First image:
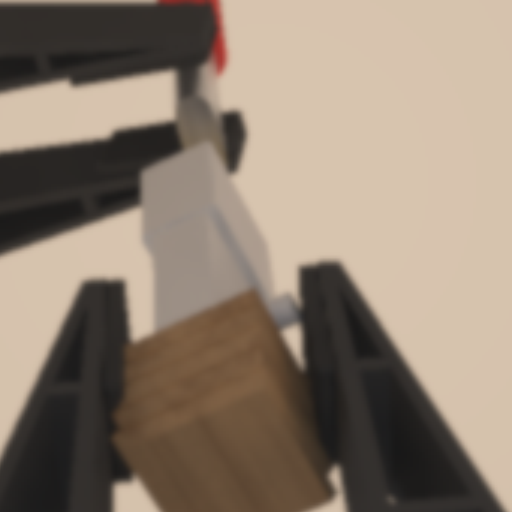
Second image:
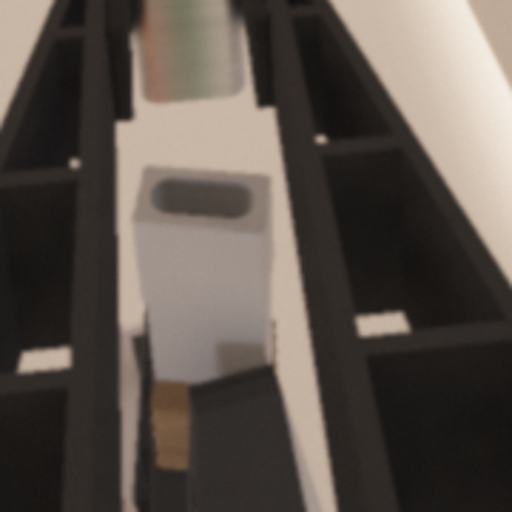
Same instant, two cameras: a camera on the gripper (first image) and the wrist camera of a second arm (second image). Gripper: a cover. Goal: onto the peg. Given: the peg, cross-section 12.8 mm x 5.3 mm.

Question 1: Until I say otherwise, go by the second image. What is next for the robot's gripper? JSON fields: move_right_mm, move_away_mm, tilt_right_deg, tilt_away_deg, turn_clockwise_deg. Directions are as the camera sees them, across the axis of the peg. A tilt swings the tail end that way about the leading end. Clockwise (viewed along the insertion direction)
{"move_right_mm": 0.0, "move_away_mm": 0.1, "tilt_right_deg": 0, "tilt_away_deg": 0, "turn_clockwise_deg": 12}
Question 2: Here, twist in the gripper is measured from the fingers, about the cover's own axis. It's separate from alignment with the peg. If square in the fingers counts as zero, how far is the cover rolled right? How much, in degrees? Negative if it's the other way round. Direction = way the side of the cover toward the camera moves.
-23
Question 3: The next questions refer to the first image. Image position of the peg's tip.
[200, 138]
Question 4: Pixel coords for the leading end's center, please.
[205, 209]
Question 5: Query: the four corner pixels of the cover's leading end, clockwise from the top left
[139, 171], [209, 138], [269, 247], [202, 277]
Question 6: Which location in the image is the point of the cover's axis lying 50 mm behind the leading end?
[225, 453]
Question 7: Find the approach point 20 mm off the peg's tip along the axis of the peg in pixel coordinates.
[205, 205]
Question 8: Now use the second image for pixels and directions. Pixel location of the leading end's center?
[202, 197]
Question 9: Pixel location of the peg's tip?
[192, 84]
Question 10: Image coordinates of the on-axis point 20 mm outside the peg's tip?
[202, 191]
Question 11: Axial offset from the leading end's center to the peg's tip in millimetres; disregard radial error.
21 mm
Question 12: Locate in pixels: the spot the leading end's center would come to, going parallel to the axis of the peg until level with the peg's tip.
[192, 84]
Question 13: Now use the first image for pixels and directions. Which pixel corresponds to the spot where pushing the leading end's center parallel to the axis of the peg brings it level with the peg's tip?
[200, 138]
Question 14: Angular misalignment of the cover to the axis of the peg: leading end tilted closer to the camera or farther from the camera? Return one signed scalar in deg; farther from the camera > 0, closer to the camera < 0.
0
